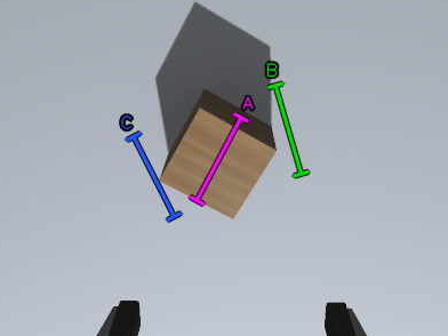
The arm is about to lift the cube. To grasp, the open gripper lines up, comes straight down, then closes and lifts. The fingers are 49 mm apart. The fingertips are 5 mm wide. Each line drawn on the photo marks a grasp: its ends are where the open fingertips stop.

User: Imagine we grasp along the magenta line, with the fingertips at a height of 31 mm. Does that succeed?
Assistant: Yes
